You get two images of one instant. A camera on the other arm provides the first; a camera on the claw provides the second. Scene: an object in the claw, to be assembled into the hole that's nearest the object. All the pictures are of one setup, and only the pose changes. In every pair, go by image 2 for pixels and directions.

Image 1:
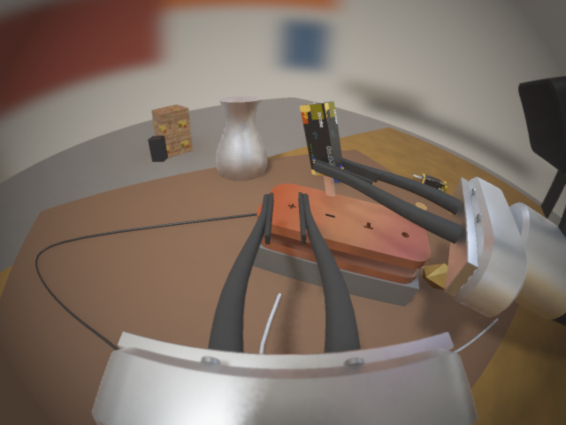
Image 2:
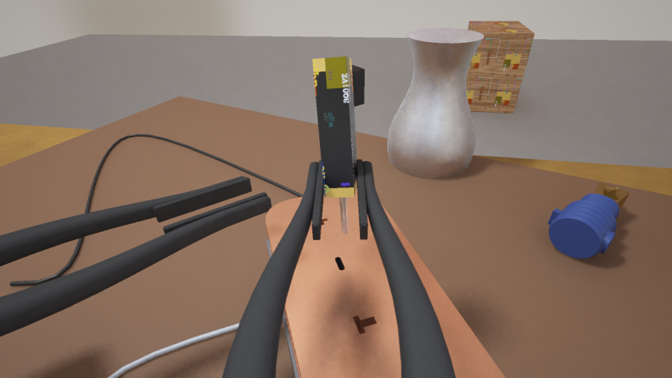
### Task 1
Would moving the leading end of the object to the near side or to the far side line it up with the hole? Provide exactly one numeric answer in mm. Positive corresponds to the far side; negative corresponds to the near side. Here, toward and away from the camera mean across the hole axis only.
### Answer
-3.6
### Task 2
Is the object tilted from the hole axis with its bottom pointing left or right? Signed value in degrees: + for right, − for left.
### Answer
3
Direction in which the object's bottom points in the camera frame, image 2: [0.07, 0.95, 0.30]

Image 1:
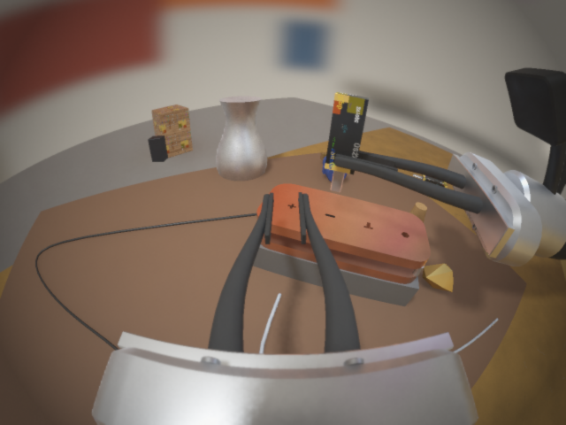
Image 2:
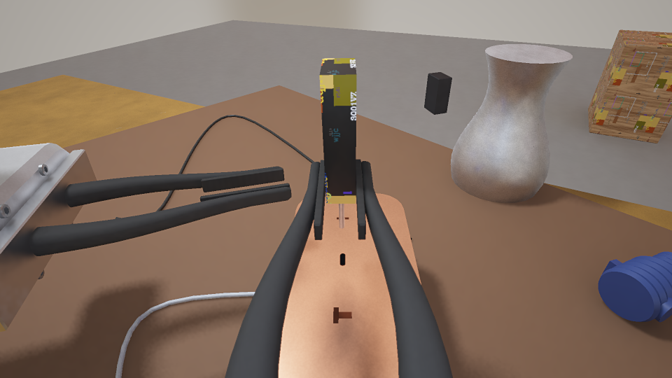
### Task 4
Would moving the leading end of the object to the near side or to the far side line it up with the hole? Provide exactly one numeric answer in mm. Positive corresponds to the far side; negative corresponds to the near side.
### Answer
0.0
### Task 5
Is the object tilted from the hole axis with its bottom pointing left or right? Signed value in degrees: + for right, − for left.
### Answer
0
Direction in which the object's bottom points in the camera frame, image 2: [0.03, 0.82, 0.57]
